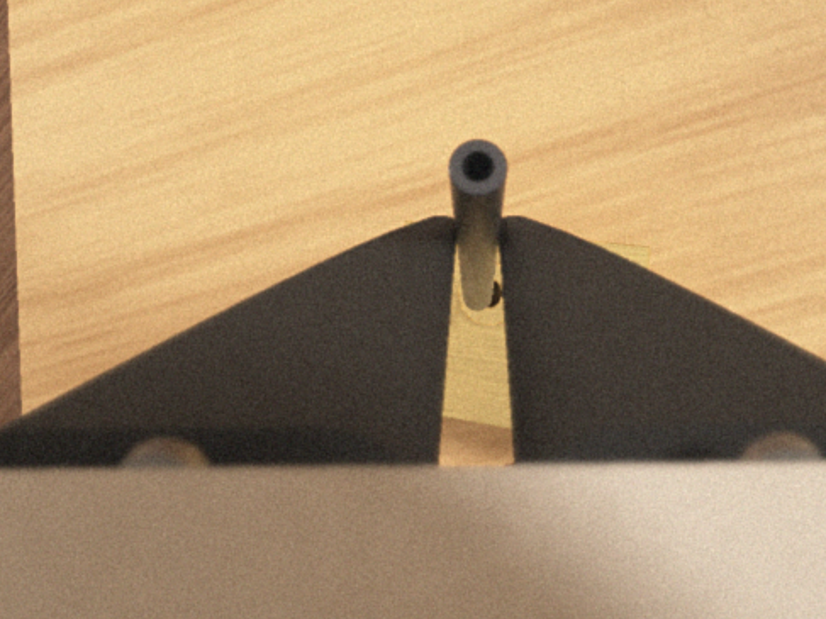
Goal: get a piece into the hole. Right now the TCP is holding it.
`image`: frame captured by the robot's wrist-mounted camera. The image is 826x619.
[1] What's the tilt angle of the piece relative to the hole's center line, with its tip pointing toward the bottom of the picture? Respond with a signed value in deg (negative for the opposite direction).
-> +12
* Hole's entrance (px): (487, 293)
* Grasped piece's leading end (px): (477, 295)
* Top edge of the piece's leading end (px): (477, 280)
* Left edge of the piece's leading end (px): (462, 294)
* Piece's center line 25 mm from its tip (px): (477, 275)
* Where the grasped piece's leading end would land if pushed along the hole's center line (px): (490, 292)
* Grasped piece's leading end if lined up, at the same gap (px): (474, 296)
